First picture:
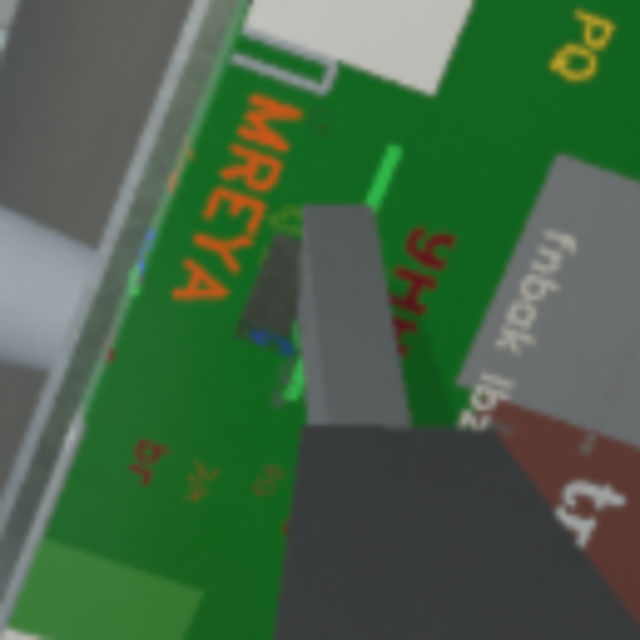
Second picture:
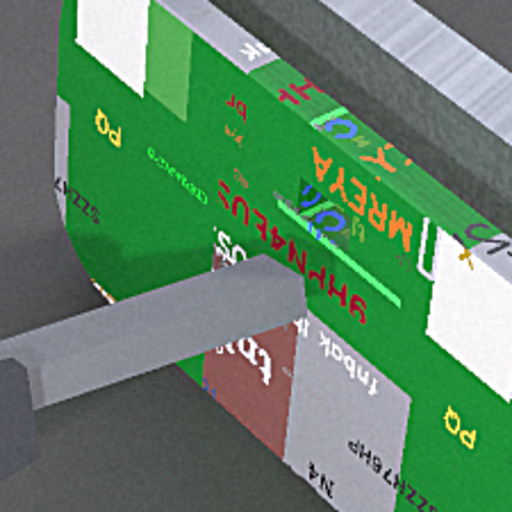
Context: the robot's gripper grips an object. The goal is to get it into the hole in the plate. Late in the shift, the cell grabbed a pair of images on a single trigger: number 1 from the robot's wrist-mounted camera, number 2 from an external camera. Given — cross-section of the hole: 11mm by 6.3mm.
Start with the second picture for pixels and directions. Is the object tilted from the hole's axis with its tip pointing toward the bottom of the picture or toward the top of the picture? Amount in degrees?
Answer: 6 deg down

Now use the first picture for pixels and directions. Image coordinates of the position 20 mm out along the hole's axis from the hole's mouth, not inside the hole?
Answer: (306, 376)

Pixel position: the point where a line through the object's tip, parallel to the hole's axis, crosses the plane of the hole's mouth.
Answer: (318, 211)

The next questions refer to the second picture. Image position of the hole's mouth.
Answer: (323, 215)

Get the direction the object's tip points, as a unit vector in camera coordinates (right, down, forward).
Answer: [0.90, -0.31, 0.30]

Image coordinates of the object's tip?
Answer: (285, 284)

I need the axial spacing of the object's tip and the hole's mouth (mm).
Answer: 14

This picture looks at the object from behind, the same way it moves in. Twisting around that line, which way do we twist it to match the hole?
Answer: Clockwise.

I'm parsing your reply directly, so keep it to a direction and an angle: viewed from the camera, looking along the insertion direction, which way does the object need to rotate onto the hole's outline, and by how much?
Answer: clockwise 20°

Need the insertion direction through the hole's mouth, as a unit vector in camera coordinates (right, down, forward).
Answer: [0.83, -0.39, 0.40]

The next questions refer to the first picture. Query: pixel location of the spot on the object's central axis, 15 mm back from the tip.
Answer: (346, 346)

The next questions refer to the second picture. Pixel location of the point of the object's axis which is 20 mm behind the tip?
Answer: (155, 328)

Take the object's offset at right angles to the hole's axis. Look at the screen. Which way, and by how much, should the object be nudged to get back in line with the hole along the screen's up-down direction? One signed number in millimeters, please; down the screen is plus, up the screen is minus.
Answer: -6 mm

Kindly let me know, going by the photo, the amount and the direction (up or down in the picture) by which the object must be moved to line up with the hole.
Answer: Up, 6 mm

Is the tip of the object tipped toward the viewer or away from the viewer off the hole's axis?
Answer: toward

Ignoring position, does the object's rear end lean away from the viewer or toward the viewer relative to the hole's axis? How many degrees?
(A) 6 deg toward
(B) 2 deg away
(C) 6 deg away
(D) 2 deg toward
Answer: C

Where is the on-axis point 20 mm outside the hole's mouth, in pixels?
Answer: (210, 268)

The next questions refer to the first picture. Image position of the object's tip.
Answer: (334, 261)

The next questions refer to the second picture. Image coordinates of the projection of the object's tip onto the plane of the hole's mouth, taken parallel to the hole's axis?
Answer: (364, 247)

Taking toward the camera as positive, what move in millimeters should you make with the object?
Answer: -6 mm

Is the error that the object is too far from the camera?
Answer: No

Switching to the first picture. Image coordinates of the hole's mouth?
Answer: (285, 295)

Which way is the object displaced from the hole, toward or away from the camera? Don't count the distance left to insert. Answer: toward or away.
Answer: toward

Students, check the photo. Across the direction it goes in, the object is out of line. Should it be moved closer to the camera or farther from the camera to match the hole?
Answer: Farther
